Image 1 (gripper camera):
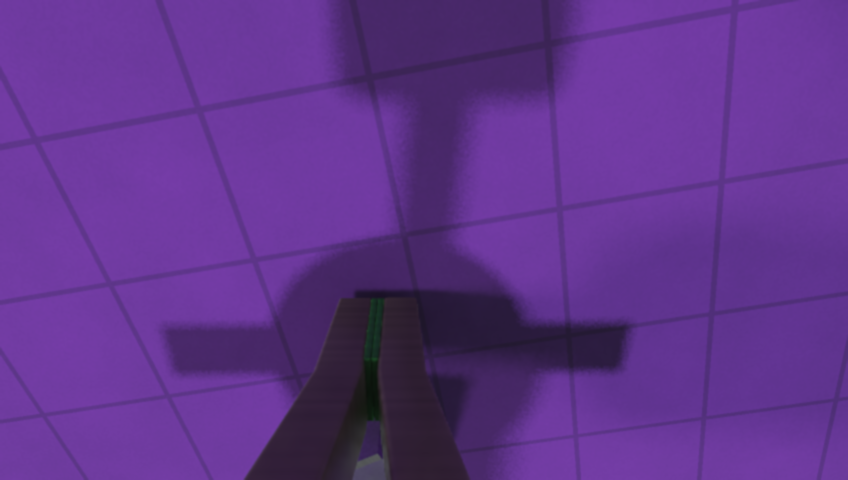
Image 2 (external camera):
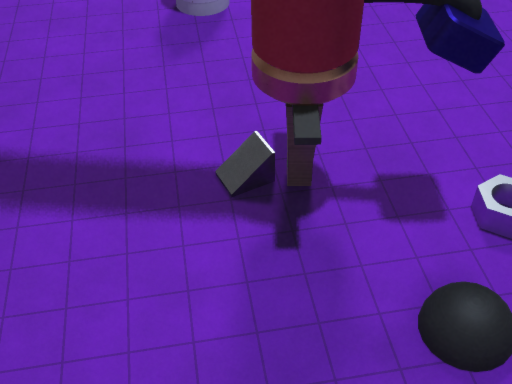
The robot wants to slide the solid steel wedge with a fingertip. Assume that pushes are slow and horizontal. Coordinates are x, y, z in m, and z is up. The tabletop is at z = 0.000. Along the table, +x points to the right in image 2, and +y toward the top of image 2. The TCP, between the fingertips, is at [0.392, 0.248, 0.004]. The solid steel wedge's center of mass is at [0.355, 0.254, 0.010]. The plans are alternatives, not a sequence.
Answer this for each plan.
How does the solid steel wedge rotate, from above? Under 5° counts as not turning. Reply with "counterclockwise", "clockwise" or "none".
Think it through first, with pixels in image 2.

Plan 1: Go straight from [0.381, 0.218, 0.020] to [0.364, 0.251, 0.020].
Center of mass: [250, 165]
Path: [286, 190] to [261, 159]
Looking along the push, its line passes 0.006 m right of the center of mass.
Pushing on the right turns it counterclockwise.
Answer: counterclockwise

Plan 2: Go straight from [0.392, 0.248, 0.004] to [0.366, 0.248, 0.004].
Center of mass: [250, 165]
Path: [298, 176] to [264, 177]
Looking along the push, its line passes 0.006 m left of the center of mass.
Pushing on the left turns it clockwise.
Answer: clockwise

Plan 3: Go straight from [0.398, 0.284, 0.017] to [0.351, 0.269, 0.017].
Center of mass: [250, 165]
Path: [304, 134] to [244, 146]
Looking along the push, its line passes 0.015 m right of the center of mass.
Pushing on the right turns it counterclockwise.
Answer: counterclockwise
